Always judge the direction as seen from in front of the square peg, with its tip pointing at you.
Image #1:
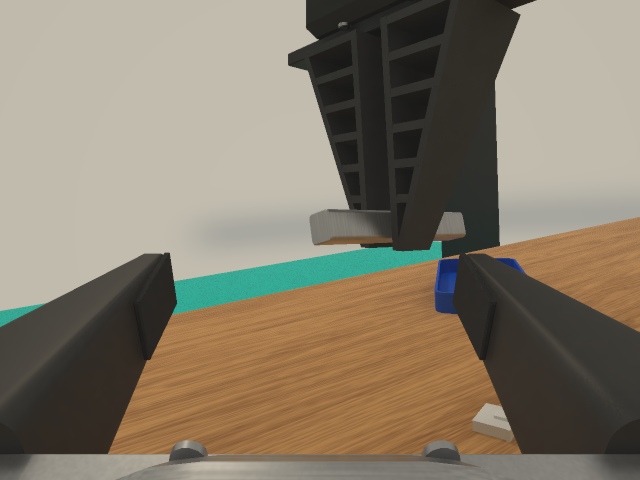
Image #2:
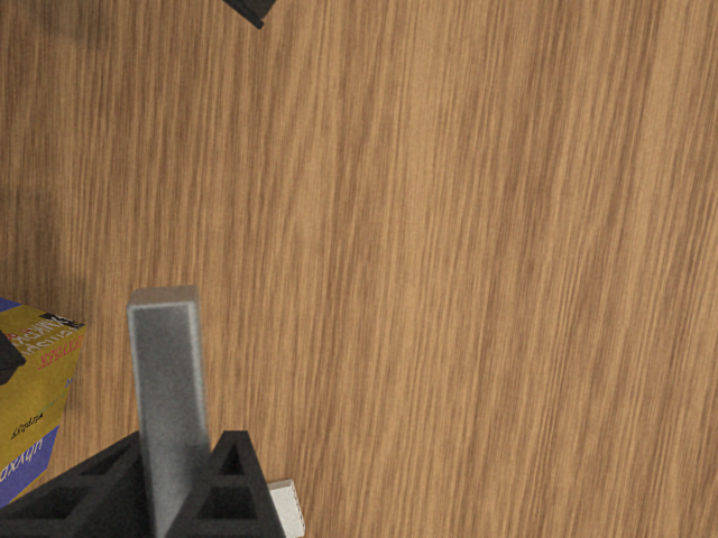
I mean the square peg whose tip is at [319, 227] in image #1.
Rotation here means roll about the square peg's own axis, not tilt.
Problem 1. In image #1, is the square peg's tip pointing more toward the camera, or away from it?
toward
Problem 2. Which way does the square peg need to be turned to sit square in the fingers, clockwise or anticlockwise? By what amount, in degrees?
clockwise, 14°
